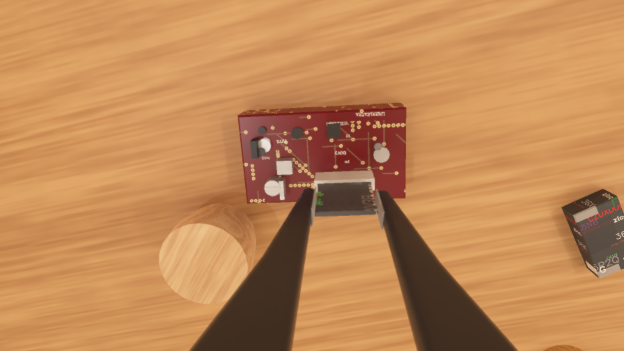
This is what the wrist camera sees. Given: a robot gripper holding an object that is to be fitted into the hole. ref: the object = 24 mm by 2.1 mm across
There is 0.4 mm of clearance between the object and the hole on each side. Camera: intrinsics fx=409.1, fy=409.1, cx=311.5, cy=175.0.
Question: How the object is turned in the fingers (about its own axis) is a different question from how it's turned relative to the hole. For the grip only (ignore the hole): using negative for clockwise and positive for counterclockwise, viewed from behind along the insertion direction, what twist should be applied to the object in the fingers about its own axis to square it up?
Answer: -4.3°

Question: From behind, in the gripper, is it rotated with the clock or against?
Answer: against

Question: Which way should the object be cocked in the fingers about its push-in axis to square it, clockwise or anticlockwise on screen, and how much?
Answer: clockwise, 4.3°
